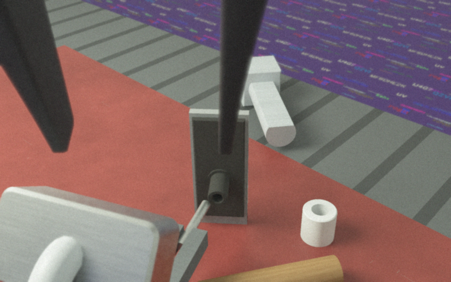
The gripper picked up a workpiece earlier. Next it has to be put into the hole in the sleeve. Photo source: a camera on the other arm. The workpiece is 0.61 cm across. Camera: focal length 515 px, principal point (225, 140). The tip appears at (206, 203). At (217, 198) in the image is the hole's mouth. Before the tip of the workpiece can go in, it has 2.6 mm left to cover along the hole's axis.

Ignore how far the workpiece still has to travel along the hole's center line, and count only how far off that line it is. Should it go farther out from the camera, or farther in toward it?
Farther in toward the camera, 4 mm.

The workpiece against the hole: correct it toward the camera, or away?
toward the camera

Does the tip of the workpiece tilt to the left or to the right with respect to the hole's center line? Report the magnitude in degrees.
Right, 15°

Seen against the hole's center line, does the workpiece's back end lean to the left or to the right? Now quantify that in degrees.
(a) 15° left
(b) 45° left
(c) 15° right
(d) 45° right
a
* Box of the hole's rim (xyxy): [212, 194, 222, 202]
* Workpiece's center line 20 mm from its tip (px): (194, 223)
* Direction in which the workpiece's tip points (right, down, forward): [0.34, -0.51, 0.79]
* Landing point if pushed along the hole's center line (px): (206, 201)
